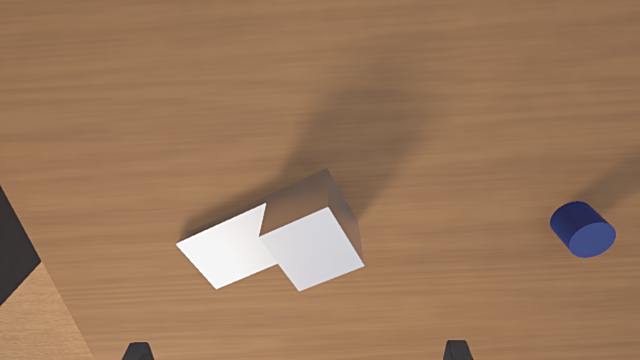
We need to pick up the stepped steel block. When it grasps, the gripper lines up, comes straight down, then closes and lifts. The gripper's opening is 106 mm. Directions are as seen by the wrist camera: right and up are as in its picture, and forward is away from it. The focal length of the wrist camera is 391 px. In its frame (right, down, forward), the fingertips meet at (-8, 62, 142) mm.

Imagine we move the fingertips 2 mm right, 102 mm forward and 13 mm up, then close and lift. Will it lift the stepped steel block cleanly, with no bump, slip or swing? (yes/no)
no
